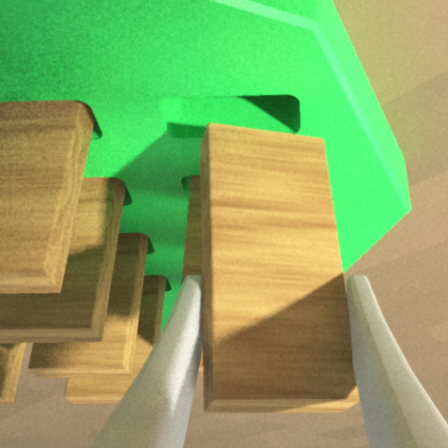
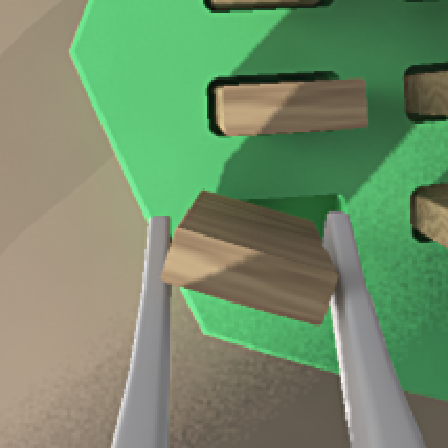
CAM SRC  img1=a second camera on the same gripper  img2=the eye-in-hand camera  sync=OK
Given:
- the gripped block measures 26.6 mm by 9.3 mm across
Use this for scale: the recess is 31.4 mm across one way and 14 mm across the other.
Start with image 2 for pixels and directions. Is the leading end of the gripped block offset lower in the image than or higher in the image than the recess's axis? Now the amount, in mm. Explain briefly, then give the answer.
Tip at (252, 225), recess at (281, 227)
Gap along the axis ≈ 6.2 mm
Pushed straight in, it lands at (250, 220)
Its miss has a component of 6.7 px toward the top of the picture
Scale that way ≈ 4.19 px/mm
Offset = 6.7 / 4.19 = 1.6 mm
Answer: 1.6 mm higher

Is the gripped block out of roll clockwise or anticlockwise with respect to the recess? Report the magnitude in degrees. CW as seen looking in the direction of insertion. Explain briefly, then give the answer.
Across its tip, its midline runs from (194, 207) to (309, 241)
Matched to the recess, that would run from (192, 227) to (311, 221)
So it's rolled about 19° clockwise
Answer: 19° clockwise

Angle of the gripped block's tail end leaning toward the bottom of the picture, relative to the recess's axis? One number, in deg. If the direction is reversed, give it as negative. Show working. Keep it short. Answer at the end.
Tip at (252, 225)
50 mm back along its center line: (249, 268)
If it were straight, that would be at (272, 270)
The difference has a component of 2.4 px toward the top of the picture
At about 5.74 px/mm, that's 2.4 / 5.74 = 0.4 mm
Its tail end leans asin(0.4 / 50) = 0° that way
Answer: 0

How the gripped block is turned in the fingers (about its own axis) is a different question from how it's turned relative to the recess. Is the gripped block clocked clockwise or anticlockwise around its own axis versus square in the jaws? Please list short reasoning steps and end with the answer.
Across its tip, its midline runs from (194, 207) to (309, 241)
Square in the fingers, that would run from (192, 225) to (311, 223)
So it's rolled about 17° clockwise
Answer: clockwise
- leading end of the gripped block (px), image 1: (262, 143)
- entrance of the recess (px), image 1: (230, 117)
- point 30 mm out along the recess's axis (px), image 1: (225, 232)
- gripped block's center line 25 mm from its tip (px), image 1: (269, 241)
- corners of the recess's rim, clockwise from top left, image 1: (155, 97), (300, 94), (300, 135), (168, 138)
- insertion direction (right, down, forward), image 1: [0.00, -0.86, 0.51]
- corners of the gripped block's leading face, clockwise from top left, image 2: (200, 188), (315, 221), (303, 260), (188, 227)
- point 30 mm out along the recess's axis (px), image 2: (296, 250)
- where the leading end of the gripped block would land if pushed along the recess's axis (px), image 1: (262, 122)

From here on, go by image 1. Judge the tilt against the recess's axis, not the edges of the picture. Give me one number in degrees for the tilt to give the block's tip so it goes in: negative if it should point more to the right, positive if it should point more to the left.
-4°

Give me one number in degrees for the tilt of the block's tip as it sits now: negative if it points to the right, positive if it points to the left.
+4°
